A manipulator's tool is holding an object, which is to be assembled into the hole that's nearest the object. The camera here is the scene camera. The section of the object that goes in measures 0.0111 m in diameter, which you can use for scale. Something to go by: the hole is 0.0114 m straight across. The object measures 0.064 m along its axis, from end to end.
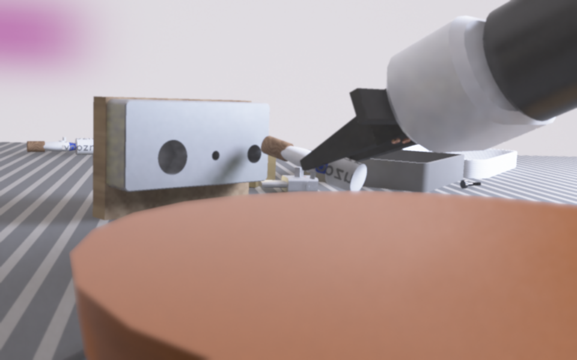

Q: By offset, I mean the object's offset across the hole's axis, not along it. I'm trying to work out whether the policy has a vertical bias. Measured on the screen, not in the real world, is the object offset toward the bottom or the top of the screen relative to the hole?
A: Top
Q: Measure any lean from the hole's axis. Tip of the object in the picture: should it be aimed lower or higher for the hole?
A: lower
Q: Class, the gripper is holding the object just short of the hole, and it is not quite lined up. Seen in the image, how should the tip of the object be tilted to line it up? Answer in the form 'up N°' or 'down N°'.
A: down 11.2°
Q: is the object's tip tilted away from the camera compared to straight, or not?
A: no
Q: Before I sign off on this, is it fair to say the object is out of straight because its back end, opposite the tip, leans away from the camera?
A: Yes
